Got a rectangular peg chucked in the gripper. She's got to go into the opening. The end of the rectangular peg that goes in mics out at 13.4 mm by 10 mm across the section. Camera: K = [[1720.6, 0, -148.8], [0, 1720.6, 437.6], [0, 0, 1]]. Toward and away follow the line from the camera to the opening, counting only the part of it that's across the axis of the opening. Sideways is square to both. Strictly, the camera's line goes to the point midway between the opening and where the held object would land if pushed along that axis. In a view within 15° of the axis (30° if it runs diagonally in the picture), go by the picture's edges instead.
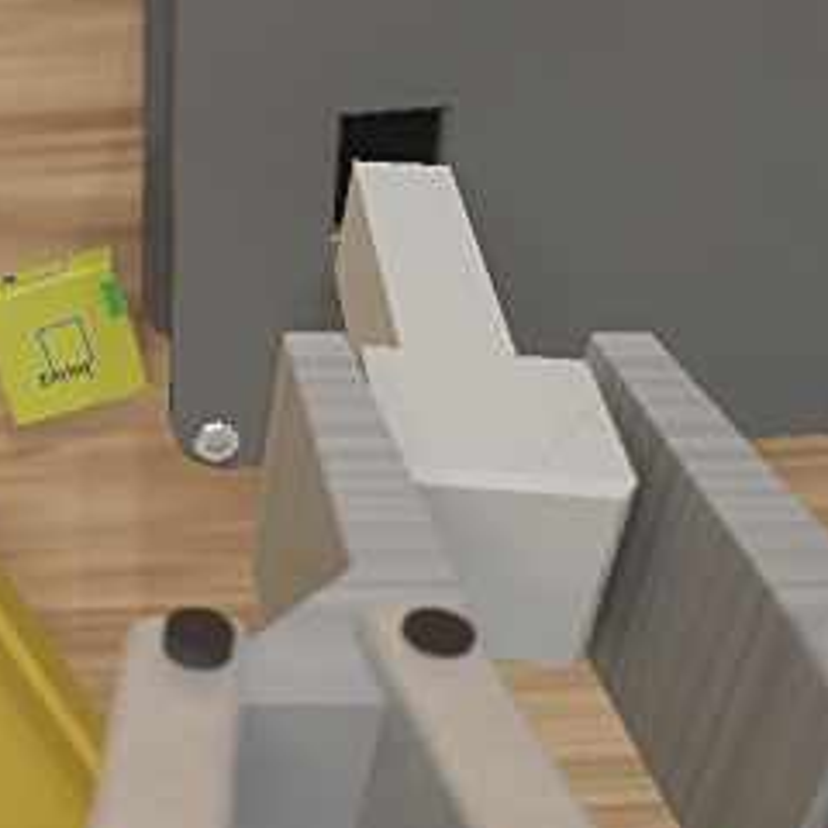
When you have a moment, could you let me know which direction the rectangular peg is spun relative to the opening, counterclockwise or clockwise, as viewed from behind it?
Clockwise

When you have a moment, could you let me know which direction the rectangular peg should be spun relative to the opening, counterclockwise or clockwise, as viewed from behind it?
Counterclockwise

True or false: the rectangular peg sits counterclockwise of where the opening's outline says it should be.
False.

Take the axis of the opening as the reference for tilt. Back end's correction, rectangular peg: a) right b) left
a

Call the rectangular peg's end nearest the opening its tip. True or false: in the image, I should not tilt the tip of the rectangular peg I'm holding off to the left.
False

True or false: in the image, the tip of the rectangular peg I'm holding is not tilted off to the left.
True

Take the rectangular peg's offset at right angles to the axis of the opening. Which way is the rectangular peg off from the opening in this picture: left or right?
left

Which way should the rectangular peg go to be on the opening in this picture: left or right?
right
